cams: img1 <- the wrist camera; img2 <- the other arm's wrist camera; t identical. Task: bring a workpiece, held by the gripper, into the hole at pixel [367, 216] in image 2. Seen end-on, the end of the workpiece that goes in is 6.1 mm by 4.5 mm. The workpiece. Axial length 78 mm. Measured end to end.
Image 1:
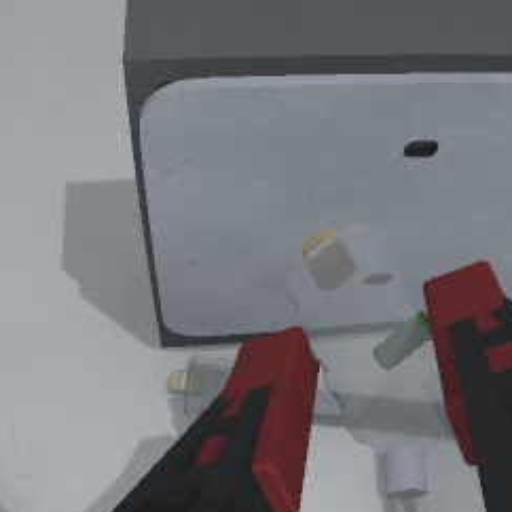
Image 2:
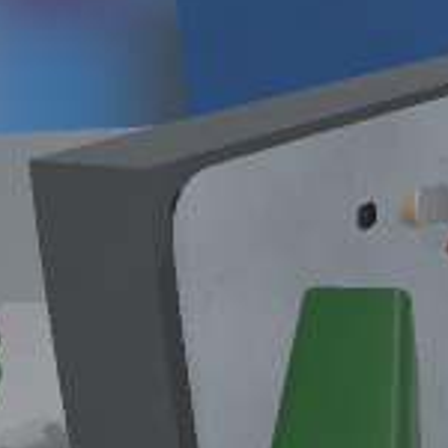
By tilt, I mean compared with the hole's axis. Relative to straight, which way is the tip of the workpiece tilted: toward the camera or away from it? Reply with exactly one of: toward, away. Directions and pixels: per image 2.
toward

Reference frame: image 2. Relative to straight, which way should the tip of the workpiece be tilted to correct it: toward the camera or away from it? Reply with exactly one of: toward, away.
away

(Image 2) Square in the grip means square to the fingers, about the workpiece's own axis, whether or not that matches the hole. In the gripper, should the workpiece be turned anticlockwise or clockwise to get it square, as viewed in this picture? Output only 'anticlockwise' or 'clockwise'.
clockwise

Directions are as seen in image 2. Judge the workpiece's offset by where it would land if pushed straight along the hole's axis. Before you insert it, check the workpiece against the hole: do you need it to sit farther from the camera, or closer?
Farther

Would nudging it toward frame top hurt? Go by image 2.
Yes

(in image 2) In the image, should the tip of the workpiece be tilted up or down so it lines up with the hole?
up

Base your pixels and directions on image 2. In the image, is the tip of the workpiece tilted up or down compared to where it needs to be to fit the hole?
down

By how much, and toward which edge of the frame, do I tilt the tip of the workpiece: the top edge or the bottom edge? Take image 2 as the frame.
16° toward the top edge

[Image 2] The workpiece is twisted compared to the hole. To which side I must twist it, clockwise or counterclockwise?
Clockwise

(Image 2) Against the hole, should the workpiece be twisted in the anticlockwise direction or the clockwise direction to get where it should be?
clockwise

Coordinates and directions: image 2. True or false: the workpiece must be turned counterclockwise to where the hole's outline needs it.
False
